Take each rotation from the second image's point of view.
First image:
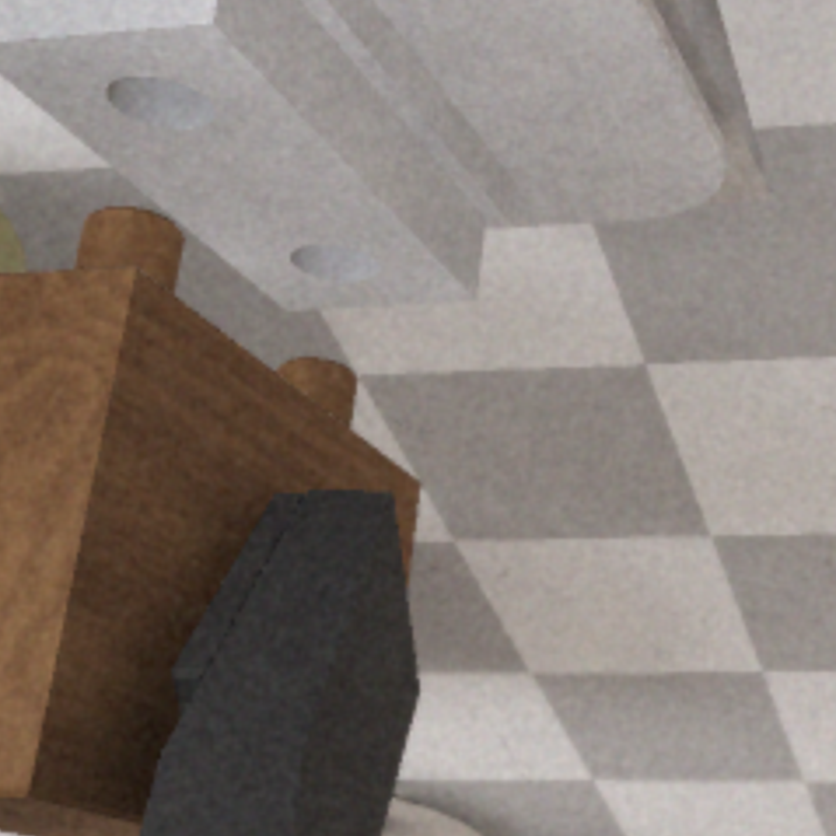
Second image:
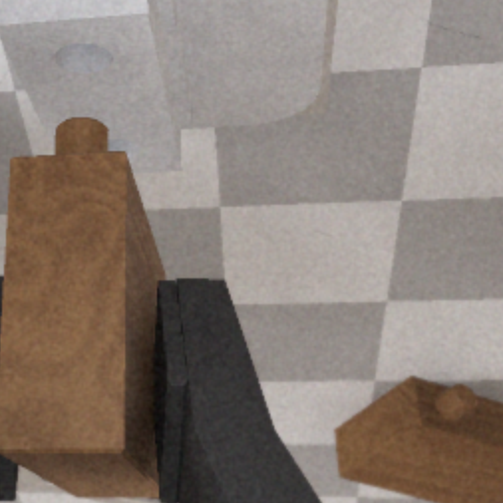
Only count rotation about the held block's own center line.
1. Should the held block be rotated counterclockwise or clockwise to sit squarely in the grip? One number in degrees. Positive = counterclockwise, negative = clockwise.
-10.0
